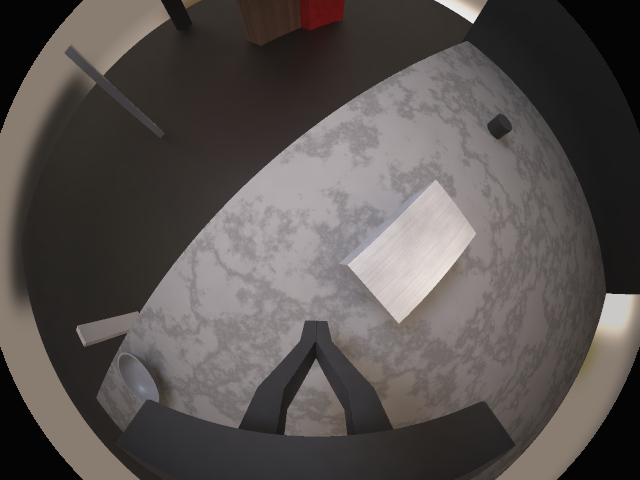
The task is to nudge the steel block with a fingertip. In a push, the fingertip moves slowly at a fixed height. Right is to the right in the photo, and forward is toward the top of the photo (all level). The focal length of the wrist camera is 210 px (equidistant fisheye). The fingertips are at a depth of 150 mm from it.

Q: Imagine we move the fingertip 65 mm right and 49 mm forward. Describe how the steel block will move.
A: It slides along with almost no turn.

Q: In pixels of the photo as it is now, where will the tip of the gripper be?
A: (399, 264)

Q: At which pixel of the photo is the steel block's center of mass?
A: (407, 249)

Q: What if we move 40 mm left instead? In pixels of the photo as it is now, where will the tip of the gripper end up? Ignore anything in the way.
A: (265, 327)

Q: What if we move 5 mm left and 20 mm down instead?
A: (309, 321)

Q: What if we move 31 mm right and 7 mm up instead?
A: (357, 331)

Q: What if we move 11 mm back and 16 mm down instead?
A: (316, 335)
